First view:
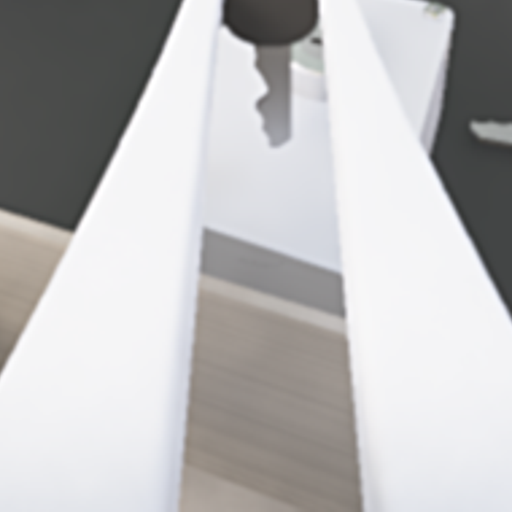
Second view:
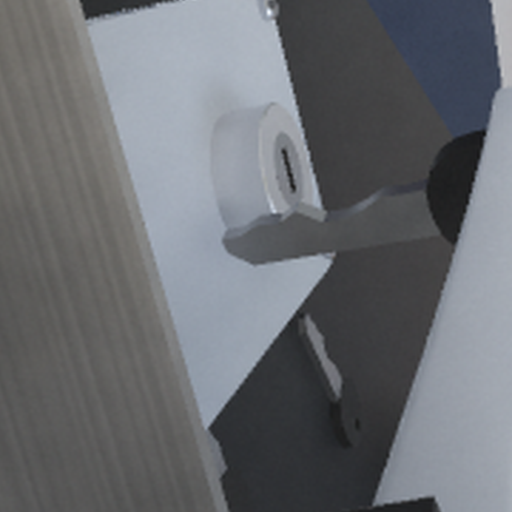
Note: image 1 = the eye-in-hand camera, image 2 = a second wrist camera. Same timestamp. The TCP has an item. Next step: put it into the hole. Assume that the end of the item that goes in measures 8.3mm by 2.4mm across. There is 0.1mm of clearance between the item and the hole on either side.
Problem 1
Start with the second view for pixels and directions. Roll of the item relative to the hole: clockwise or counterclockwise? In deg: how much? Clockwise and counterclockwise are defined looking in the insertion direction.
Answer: Counterclockwise, 20.7 deg
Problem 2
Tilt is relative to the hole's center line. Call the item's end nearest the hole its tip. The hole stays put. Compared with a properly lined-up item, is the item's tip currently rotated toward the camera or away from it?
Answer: The tip is rotated 5.0° away from the camera.
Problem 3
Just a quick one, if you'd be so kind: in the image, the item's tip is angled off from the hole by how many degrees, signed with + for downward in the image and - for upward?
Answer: -1.5°
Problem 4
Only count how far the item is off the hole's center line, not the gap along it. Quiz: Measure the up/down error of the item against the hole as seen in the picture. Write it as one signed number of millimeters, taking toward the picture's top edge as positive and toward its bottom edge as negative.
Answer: -9.3 mm
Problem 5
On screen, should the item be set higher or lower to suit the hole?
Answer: higher
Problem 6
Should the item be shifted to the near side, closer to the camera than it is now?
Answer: No
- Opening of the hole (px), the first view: (325, 43)
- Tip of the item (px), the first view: (274, 143)
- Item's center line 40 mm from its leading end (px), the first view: (271, 11)
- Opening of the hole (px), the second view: (288, 170)
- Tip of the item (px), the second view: (227, 241)
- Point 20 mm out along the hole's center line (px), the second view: (393, 148)
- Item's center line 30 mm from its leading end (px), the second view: (421, 208)
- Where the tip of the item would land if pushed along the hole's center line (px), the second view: (206, 245)
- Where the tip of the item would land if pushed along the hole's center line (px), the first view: (274, 153)
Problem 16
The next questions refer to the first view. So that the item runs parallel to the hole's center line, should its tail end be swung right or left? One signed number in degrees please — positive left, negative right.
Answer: -1.1
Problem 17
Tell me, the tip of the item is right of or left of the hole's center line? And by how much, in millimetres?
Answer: Left, 12.1 mm
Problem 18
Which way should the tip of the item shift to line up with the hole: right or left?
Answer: Right
